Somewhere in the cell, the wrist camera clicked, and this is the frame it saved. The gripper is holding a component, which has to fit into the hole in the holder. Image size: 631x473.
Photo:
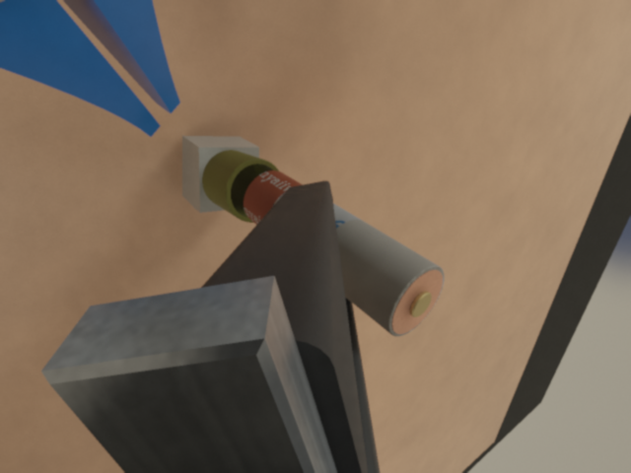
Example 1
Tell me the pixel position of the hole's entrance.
[256, 191]
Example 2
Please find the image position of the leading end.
[268, 197]
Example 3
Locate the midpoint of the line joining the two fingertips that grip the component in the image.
[319, 232]
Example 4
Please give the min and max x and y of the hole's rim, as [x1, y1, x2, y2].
[230, 163, 280, 218]
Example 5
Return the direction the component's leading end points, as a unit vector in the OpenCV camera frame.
[-0.62, -0.44, 0.65]
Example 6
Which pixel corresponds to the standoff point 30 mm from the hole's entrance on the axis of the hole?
[297, 211]
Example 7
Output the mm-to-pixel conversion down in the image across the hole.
2.5
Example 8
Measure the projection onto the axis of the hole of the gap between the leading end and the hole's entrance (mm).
13.9
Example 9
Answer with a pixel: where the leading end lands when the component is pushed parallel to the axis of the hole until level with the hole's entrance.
[250, 189]
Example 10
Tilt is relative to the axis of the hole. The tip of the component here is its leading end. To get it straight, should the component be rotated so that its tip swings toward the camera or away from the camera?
Away from the camera
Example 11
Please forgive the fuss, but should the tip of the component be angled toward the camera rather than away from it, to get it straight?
No
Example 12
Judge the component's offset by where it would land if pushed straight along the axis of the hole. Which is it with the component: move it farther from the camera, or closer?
Move it farther from the camera, 2.8 mm.
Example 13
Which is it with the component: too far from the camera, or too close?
Too close to the camera, 2.8 mm.
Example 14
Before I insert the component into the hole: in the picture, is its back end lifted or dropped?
Dropped
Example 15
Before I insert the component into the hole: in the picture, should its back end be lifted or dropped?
Lifted
